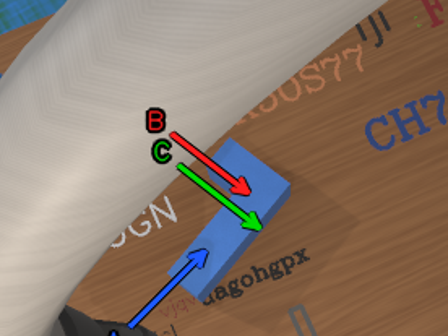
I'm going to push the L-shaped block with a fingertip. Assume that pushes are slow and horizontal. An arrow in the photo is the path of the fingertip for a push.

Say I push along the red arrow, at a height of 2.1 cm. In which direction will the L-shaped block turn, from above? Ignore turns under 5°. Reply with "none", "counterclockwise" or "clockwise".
clockwise

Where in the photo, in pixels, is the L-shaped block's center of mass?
(232, 219)

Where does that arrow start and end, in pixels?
From (172, 134) to (247, 192)
